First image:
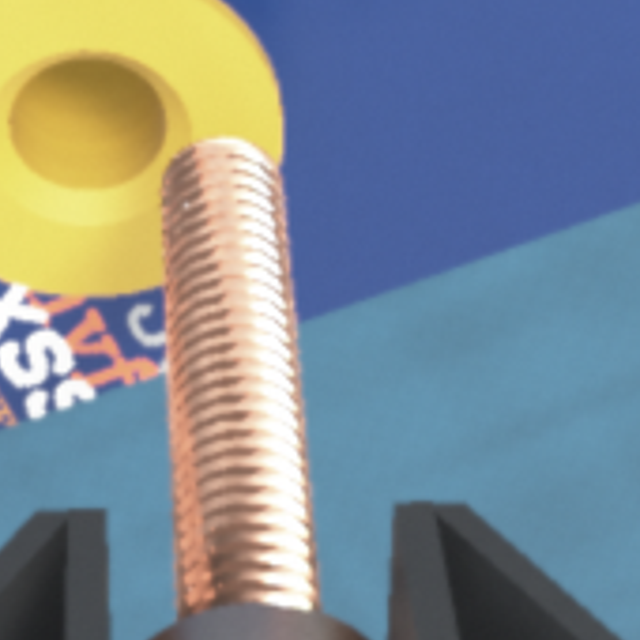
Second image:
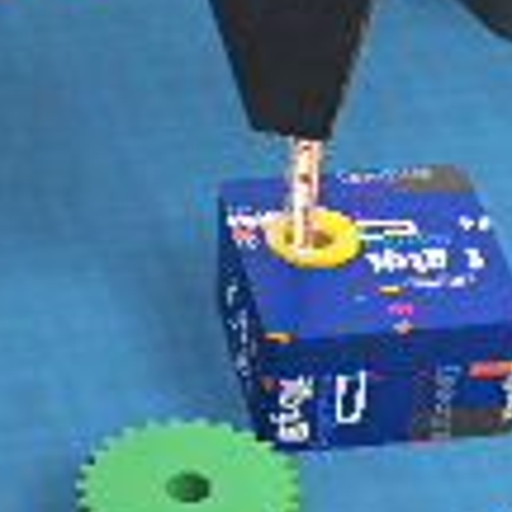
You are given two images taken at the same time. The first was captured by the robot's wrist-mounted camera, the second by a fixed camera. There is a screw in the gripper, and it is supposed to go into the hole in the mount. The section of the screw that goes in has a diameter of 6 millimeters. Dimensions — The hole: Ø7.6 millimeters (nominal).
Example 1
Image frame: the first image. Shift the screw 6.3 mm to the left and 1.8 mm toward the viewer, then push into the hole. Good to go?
Yes. It's already straight, so go ahead.
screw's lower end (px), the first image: [221, 184]
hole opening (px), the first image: [88, 139]
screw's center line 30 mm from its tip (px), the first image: [248, 607]
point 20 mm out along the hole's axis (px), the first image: [90, 402]
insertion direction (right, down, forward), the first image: [-0.06, -0.67, 0.74]
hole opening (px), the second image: [312, 234]
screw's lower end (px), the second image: [298, 244]
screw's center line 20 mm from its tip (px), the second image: [303, 160]
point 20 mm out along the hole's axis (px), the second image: [318, 151]
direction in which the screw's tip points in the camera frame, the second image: [-0.03, 0.83, 0.55]
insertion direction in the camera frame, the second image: [-0.03, 0.83, 0.55]
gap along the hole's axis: 1.5 mm
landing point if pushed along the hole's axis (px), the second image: [297, 250]
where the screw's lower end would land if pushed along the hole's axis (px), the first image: [220, 167]
